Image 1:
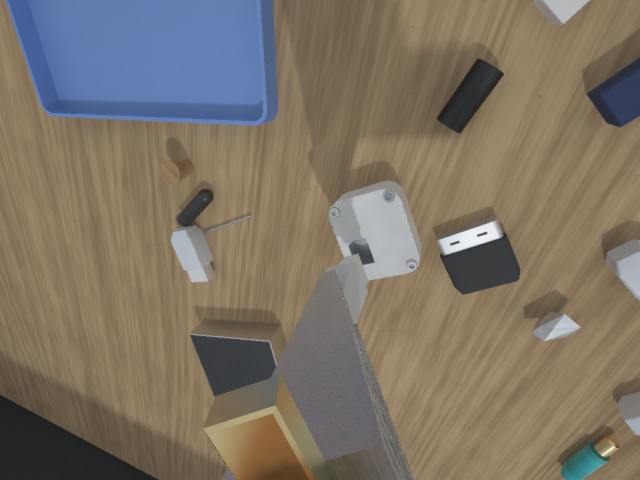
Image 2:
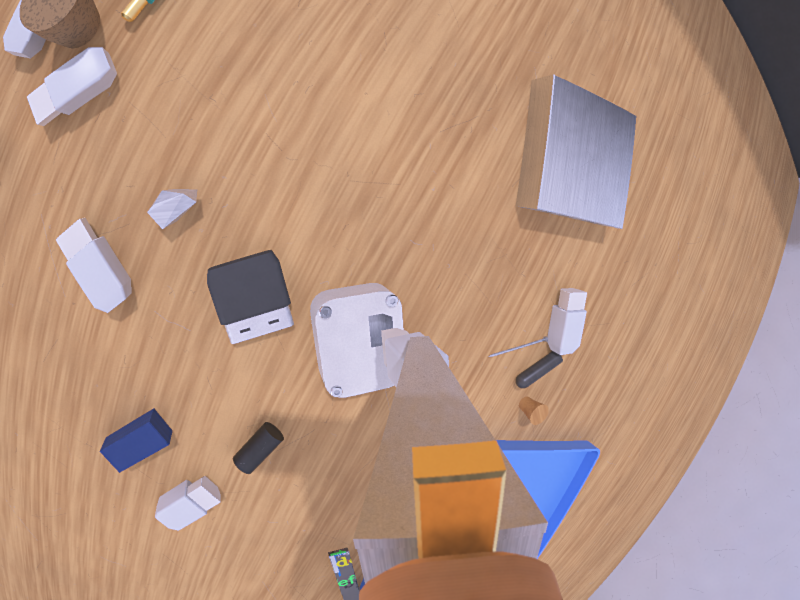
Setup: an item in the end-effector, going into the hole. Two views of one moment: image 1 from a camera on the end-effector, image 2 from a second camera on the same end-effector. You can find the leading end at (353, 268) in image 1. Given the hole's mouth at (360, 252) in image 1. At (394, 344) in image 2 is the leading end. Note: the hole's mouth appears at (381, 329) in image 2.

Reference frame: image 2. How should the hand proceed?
It's lined up and straight, so guide it straight in.
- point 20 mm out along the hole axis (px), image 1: (353, 267)
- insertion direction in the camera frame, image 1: [0.32, -0.41, 0.86]
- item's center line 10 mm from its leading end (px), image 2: (402, 352)
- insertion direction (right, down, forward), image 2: [-0.35, -0.27, 0.90]
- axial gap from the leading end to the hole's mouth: 0.0210 m
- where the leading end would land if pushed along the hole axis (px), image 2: (381, 329)
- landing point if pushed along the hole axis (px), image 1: (361, 252)

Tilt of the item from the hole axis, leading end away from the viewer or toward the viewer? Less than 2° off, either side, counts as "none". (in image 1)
none

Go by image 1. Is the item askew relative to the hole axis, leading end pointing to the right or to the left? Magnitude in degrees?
right, 0.1°
